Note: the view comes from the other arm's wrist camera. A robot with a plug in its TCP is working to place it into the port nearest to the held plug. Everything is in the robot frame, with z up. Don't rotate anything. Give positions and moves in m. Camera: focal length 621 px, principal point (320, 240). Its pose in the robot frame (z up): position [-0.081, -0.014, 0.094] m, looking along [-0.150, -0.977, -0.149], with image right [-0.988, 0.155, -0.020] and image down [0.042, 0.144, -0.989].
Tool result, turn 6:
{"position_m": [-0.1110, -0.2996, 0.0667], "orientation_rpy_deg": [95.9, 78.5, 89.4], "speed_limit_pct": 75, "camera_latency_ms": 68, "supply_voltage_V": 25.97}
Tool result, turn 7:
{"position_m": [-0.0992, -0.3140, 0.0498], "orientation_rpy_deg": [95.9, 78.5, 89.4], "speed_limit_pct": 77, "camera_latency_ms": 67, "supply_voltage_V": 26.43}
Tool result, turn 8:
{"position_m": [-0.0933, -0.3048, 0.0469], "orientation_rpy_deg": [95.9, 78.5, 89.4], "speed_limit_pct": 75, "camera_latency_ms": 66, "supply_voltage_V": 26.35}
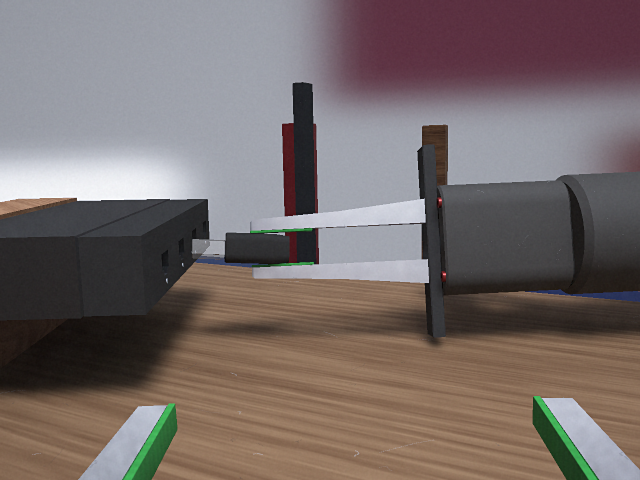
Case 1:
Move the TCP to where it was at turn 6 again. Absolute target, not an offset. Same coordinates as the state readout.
[-0.1110, -0.2996, 0.0667]

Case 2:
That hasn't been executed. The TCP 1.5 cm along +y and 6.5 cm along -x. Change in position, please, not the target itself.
[-0.0650, 0.0150, 0.0000]

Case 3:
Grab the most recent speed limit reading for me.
75%
